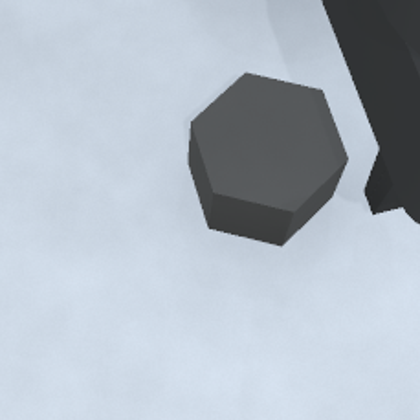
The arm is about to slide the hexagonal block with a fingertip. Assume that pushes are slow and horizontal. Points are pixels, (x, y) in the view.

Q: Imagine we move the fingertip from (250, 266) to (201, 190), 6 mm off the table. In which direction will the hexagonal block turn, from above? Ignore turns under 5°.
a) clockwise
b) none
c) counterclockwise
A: a
